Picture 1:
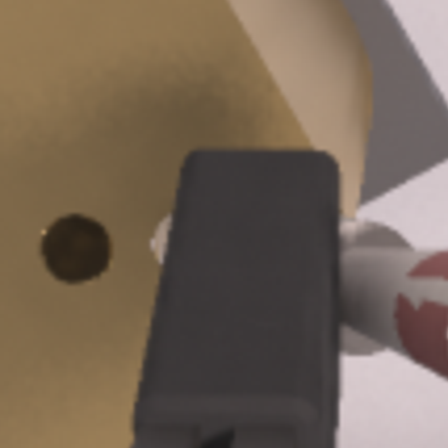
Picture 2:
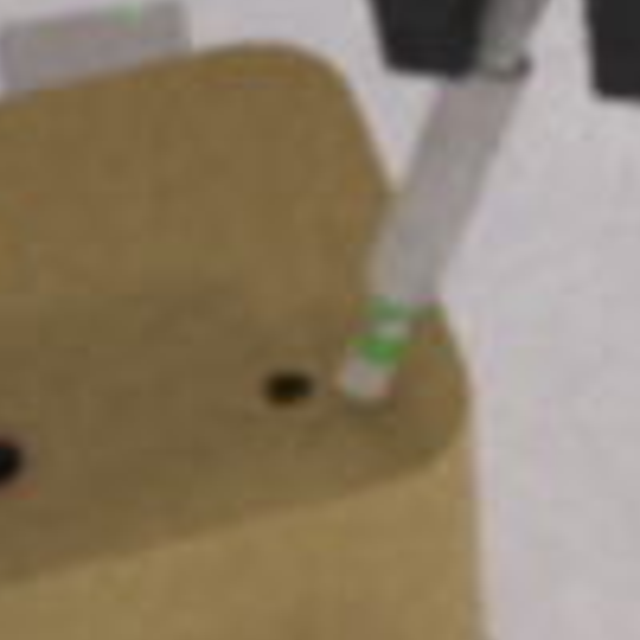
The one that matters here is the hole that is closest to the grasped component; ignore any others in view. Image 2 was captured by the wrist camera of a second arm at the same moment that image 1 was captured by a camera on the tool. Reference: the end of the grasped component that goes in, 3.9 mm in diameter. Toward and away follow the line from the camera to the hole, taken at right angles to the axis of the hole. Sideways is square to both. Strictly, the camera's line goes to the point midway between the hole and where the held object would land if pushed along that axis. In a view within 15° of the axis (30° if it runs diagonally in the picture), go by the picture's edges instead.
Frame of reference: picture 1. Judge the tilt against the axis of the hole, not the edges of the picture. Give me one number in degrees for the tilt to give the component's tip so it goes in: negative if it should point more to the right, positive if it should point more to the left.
-12°
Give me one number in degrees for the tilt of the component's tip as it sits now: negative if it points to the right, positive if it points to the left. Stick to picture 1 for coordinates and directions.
+12°
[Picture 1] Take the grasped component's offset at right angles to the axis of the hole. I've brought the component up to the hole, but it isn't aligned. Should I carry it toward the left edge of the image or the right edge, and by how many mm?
The left edge, 5.8 mm
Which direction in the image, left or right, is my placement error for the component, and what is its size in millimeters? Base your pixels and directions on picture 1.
Right, 5.8 mm
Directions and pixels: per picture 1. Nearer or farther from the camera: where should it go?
farther
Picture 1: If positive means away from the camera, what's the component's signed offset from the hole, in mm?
-3.6 mm
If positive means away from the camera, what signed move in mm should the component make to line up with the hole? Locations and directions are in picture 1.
+3.6 mm
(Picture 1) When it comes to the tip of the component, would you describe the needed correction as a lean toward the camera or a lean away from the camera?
Toward
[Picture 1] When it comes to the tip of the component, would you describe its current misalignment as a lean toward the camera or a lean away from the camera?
Away
